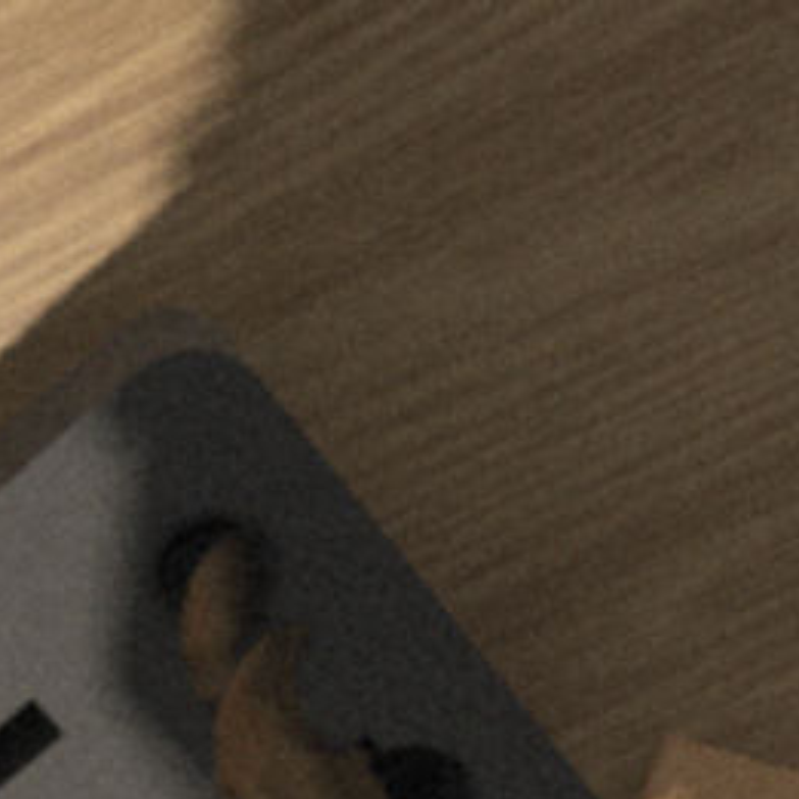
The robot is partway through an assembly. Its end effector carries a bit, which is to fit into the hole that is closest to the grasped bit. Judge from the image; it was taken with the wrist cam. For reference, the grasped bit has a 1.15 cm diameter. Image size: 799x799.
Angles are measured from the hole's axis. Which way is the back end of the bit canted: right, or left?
It's canted right.
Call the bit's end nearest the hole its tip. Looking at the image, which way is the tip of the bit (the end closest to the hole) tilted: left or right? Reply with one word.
left
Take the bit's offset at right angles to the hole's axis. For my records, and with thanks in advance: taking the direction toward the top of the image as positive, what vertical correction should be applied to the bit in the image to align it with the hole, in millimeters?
-2 mm
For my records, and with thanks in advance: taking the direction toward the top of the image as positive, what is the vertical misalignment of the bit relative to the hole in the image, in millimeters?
+2 mm
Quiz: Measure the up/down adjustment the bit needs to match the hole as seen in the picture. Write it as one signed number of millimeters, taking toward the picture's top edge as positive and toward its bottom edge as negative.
-2 mm
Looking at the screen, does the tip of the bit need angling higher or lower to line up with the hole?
Lower
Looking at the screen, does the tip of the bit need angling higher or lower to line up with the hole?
Lower
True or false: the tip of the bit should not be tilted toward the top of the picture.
True
